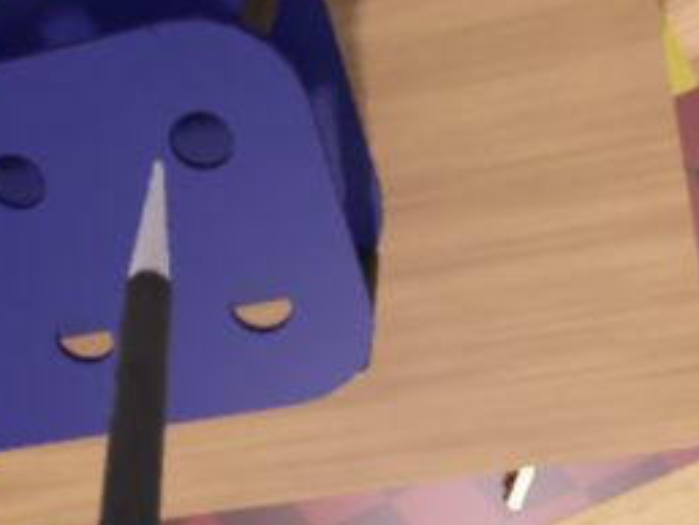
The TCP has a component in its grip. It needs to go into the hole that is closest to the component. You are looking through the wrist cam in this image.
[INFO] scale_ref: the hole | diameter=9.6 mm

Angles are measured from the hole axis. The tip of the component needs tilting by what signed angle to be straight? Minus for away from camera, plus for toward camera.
+4.7°
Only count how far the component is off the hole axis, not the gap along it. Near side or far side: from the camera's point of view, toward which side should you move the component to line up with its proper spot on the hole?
Far side
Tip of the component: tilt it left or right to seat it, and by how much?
Right by 6.8°
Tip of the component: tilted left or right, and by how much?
Left by 6.8°
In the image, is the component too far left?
Yes
